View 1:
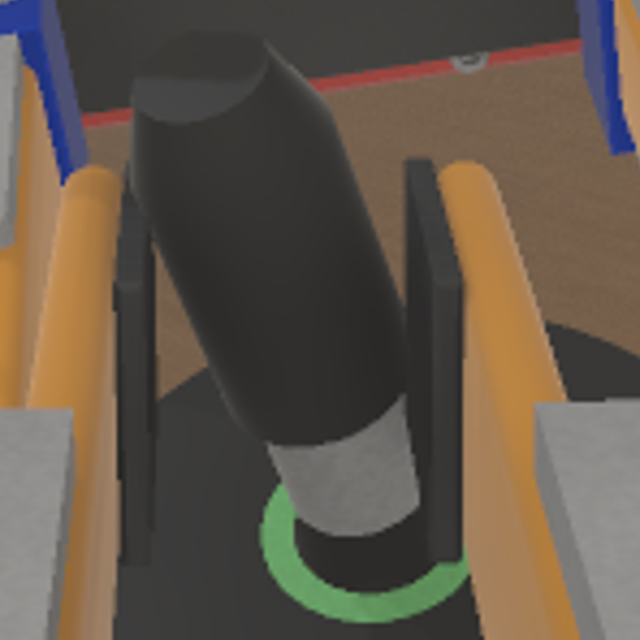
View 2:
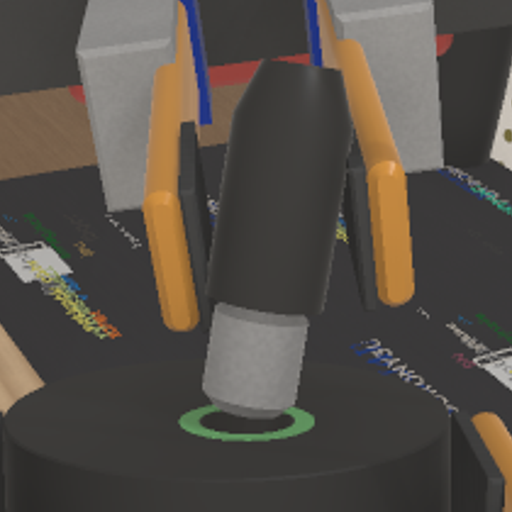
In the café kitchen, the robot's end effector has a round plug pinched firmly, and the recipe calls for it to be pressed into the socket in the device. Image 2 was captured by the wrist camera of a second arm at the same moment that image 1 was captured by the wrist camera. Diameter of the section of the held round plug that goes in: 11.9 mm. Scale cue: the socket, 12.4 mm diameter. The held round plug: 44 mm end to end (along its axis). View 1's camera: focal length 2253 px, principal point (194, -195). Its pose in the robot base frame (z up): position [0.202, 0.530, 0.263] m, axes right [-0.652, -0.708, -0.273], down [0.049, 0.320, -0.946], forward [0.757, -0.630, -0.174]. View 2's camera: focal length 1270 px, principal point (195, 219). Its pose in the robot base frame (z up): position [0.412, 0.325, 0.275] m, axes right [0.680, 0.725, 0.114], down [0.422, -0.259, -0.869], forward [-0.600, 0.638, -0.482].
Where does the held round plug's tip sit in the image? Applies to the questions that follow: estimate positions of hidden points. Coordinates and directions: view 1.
(367, 487)

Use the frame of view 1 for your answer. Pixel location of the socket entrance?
(372, 527)

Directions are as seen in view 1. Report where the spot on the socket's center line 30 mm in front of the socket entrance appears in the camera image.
(332, 248)

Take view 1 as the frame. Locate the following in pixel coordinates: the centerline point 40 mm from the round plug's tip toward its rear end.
(216, 113)

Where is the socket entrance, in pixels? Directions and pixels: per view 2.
(246, 420)

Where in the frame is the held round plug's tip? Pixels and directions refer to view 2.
(246, 408)

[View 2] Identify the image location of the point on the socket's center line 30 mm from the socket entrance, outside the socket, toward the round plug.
(243, 188)

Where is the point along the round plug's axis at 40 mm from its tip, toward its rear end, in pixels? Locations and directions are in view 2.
(297, 94)

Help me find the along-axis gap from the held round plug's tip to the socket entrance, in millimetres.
2.2 mm

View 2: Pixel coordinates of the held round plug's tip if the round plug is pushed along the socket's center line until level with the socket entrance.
(246, 425)

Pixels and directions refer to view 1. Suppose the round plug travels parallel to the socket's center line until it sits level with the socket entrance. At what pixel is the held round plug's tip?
(370, 506)

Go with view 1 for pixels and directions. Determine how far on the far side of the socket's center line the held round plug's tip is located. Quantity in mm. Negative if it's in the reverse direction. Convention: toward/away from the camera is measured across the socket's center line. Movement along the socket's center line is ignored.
2.1

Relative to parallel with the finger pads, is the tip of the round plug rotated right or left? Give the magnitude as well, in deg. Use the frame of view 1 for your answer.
Right, 17°

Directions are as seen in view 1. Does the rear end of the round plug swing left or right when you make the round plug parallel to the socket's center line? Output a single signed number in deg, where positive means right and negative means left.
10
